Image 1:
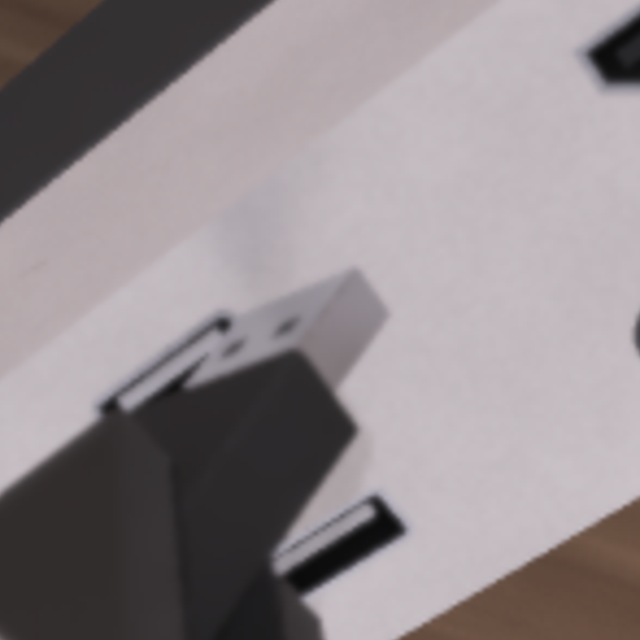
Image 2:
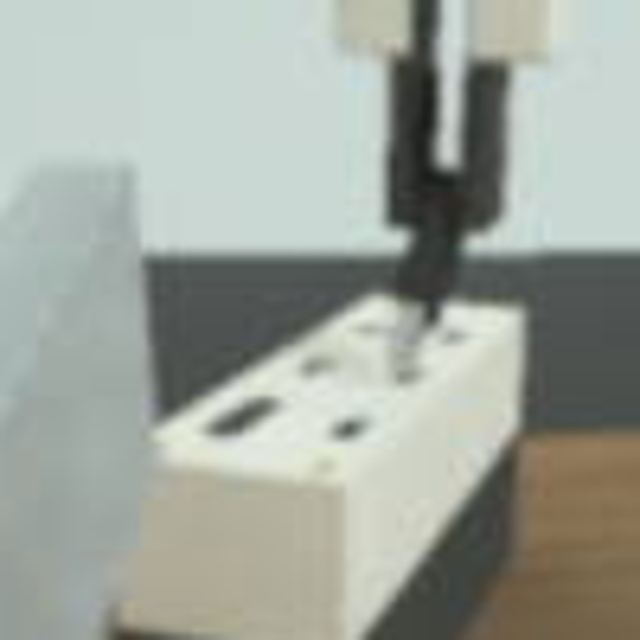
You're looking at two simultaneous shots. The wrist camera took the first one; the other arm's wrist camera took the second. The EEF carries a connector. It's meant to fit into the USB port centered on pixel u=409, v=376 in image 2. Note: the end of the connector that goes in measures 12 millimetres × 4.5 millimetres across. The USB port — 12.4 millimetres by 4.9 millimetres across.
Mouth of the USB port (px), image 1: (177, 383)
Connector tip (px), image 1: (314, 313)
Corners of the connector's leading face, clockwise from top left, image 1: (238, 313), (358, 263), (394, 314), (273, 360)
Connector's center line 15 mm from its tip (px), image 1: (215, 446)
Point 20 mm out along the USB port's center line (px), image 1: (186, 526)
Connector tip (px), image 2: (396, 367)
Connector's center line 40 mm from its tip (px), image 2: (453, 191)
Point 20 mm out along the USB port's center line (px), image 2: (412, 282)
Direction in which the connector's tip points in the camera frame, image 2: [-0.29, 0.88, -0.39]
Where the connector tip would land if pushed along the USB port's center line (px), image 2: (395, 390)
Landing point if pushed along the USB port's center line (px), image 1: (308, 284)
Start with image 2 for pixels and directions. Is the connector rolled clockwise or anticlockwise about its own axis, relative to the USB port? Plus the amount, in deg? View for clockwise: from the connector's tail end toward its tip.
Anticlockwise, 1°
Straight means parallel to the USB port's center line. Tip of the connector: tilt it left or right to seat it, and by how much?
Right by 15°
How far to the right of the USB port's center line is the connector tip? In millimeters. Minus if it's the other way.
-2.7
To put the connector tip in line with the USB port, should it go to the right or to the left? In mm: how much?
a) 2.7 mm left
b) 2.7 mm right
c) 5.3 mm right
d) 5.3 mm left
b
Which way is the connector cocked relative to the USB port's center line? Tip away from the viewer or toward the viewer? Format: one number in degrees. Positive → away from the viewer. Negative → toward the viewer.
-30
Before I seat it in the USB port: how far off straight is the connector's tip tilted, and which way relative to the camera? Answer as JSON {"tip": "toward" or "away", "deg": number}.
{"tip": "toward", "deg": 30}
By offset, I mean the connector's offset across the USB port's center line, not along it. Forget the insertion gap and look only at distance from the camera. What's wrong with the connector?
Too close to the camera.
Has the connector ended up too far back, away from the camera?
No
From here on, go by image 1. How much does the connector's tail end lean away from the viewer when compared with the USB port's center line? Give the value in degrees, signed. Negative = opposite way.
10
